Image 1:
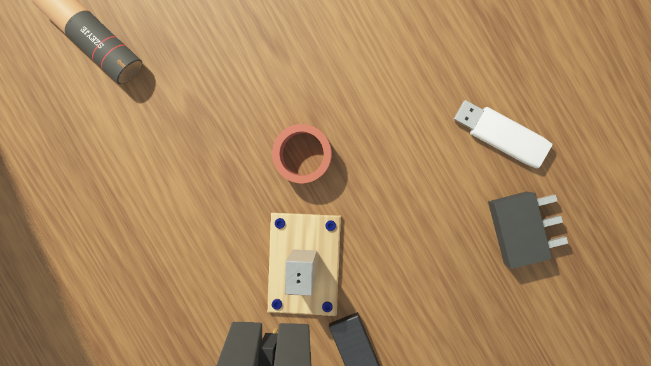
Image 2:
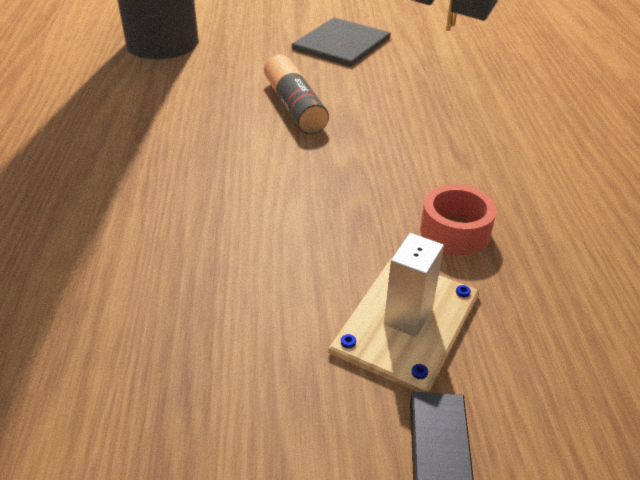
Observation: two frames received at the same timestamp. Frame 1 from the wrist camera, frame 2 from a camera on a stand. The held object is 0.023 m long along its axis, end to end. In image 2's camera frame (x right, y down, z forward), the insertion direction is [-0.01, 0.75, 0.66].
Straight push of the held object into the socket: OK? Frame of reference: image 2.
Yes. It's lined up and straight, so slide it straight in.
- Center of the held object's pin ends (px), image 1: x=275, y=335
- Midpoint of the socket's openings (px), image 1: x=298, y=278
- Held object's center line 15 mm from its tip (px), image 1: x=269, y=351
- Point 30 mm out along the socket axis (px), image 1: x=292, y=294
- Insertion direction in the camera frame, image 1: [0.04, -0.04, 1.00]
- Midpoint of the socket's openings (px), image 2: x=418, y=252
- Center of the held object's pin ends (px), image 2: x=450, y=27
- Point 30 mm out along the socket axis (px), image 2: x=428, y=183
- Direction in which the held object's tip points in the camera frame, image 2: [-0.01, 0.75, 0.66]
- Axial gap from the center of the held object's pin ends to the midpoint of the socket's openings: 82.9 mm
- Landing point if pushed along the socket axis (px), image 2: x=417, y=252
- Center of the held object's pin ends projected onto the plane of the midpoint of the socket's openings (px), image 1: x=298, y=278
